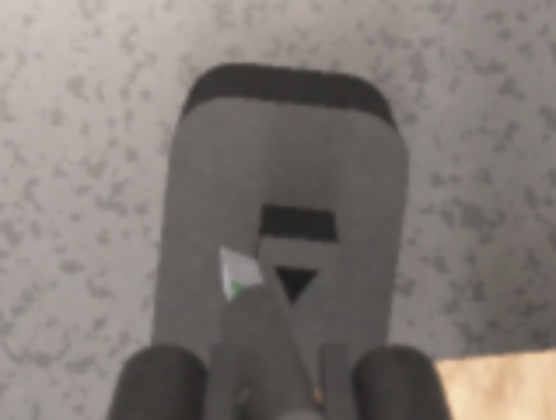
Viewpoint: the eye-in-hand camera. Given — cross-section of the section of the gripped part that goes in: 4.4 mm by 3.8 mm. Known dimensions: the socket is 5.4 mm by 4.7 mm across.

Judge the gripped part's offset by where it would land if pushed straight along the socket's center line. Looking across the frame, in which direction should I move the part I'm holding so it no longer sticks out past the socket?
To the right.
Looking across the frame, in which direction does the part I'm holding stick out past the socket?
To the left.
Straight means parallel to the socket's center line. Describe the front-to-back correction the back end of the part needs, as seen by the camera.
Leaning toward the camera
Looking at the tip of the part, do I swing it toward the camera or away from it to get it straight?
Away
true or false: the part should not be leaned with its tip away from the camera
false
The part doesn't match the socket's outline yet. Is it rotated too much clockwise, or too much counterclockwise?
It's rotated too much clockwise.
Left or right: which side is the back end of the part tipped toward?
Right
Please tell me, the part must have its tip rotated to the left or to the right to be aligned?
To the right.
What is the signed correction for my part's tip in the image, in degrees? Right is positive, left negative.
9.4°
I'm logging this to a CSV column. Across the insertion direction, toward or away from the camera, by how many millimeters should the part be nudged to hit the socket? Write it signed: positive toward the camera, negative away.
-3.0
